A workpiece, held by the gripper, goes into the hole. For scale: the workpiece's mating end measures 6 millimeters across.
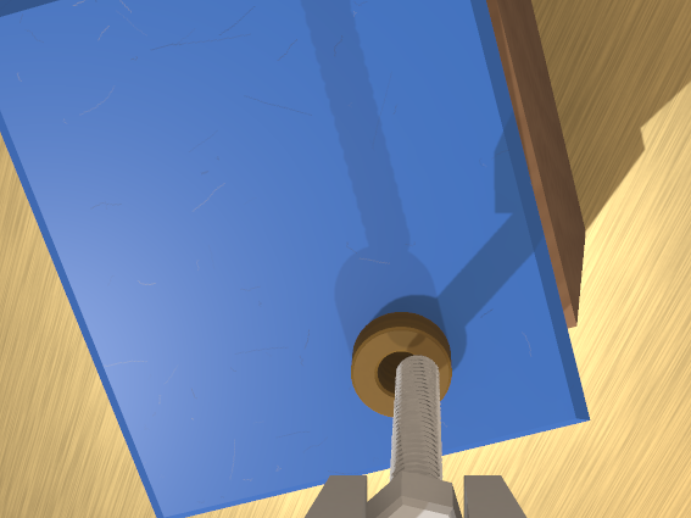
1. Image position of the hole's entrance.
(401, 374)
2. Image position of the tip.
(417, 373)
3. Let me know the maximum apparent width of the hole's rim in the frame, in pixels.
48 px
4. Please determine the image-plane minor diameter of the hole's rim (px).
43 px
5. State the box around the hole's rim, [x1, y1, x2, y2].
[377, 352, 425, 395]
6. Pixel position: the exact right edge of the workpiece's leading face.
(439, 374)
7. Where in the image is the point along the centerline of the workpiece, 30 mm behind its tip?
(415, 496)
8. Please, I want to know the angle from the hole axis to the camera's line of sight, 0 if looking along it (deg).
26 degrees
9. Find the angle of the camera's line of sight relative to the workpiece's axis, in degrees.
26 degrees
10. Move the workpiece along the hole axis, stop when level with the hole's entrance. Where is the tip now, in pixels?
(417, 365)
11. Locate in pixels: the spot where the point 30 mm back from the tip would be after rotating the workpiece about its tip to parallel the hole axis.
(418, 496)
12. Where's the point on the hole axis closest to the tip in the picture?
(401, 383)
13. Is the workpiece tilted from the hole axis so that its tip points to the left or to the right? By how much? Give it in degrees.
0 degrees
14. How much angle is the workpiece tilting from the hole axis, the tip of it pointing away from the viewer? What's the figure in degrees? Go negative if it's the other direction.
0
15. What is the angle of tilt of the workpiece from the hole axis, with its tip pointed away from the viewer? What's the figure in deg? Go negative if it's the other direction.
0
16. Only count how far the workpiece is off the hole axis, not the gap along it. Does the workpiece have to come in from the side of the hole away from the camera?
No
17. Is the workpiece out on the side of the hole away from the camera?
No
